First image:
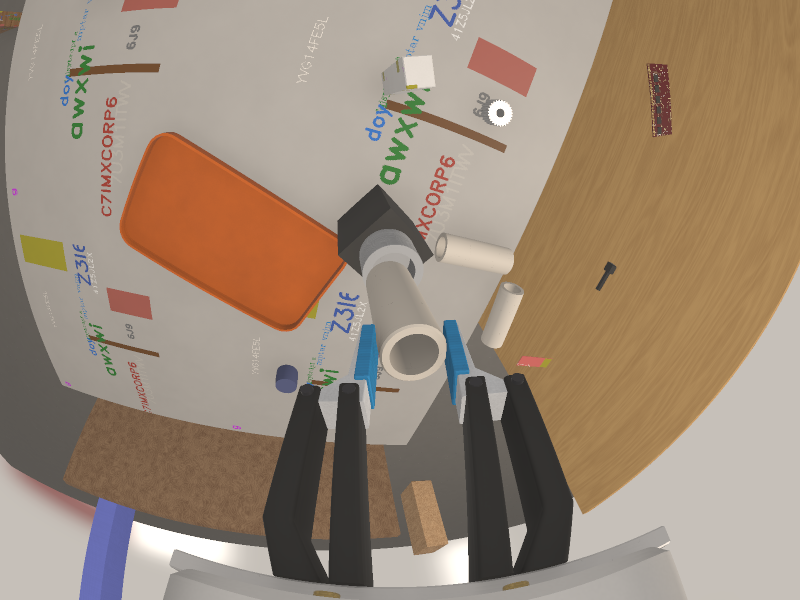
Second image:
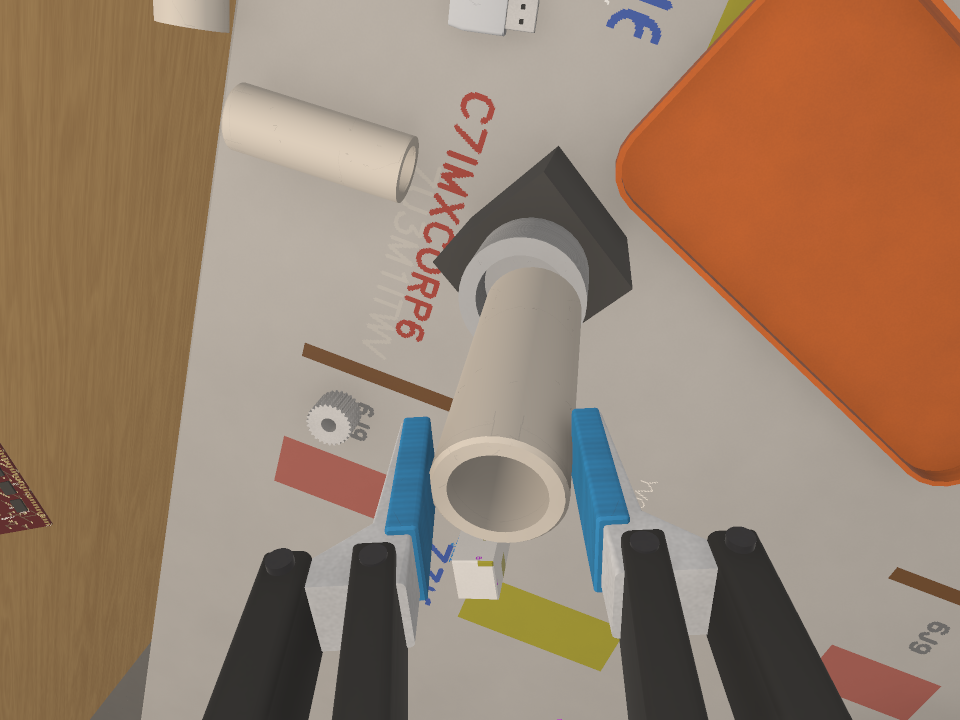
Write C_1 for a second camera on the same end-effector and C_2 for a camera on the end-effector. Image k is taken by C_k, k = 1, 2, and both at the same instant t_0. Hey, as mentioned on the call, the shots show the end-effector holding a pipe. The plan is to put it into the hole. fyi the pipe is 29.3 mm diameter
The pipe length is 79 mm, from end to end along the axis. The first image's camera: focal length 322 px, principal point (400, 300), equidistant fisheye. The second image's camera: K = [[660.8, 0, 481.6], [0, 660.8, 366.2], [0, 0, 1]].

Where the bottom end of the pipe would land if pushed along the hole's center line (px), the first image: (386, 274)
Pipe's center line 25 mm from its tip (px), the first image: (394, 299)
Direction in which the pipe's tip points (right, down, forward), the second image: [0.15, -0.54, 0.83]

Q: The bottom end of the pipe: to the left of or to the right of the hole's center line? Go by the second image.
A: Right

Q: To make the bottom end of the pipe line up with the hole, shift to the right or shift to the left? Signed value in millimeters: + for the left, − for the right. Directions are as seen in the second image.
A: 4
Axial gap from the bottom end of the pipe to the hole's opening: 11 mm

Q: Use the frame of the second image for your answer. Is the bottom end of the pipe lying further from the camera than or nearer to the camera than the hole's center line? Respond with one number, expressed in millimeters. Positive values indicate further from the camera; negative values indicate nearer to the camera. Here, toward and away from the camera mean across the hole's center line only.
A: -2
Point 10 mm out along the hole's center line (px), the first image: (395, 280)
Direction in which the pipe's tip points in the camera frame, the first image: [-0.17, -0.43, 0.89]

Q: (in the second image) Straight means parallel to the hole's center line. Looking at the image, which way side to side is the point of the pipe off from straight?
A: Left

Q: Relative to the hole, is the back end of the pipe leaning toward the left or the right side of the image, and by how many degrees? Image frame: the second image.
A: Toward the right side, 2.9 degrees
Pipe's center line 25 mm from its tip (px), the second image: (524, 355)
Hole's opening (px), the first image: (393, 273)
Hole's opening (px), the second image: (521, 301)

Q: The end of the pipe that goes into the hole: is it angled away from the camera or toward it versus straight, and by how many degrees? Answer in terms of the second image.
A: Toward the camera, 7.7°

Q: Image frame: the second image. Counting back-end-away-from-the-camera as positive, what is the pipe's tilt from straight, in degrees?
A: 7.7 degrees
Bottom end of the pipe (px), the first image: (388, 283)
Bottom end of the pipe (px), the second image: (532, 311)
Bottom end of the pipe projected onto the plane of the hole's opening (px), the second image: (536, 300)
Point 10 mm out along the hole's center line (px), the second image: (517, 311)
